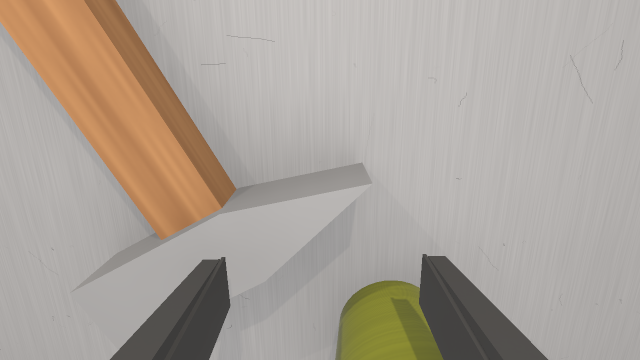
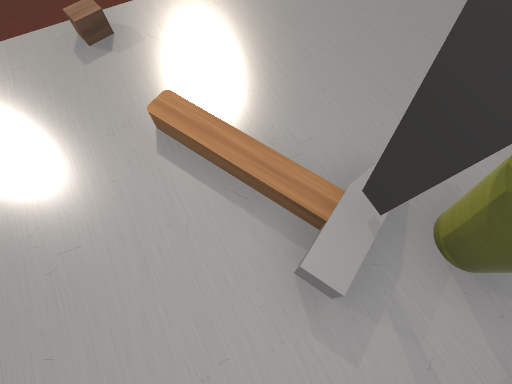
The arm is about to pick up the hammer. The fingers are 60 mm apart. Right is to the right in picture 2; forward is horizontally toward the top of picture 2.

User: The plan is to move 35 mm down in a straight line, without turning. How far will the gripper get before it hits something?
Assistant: About 12 mm
